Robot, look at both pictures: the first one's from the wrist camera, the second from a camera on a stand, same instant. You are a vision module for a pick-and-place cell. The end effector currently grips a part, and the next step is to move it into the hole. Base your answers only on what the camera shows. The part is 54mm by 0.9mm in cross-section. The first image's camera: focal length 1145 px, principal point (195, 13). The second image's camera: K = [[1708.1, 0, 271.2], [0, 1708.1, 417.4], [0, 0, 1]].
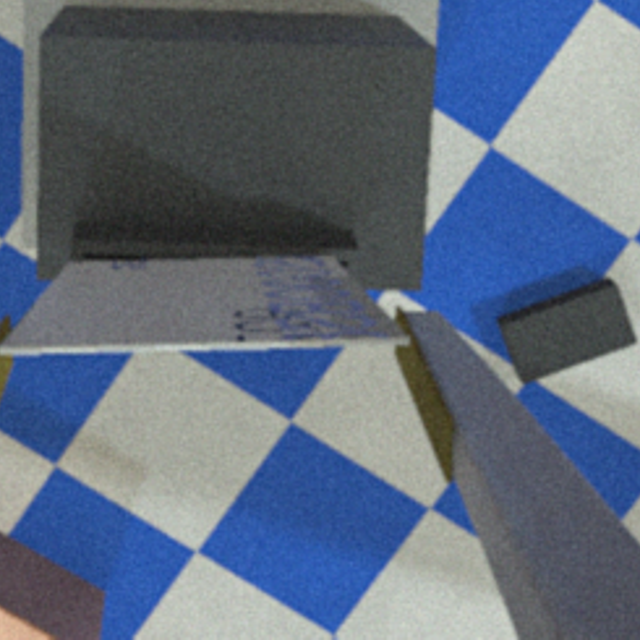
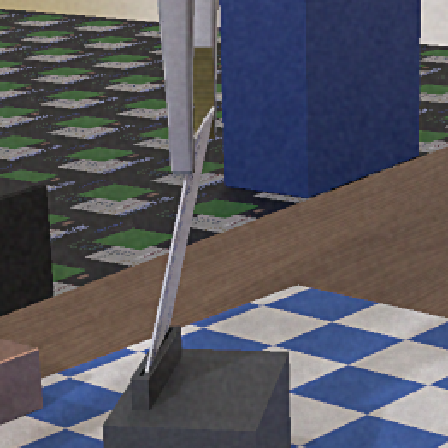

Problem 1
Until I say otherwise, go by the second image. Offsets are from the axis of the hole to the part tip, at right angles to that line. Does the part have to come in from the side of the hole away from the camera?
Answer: Yes
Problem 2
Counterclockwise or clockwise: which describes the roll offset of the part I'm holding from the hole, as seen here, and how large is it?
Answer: Counterclockwise, 3.1°.
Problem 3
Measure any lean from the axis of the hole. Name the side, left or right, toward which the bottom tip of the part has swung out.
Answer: left
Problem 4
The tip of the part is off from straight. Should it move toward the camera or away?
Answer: toward
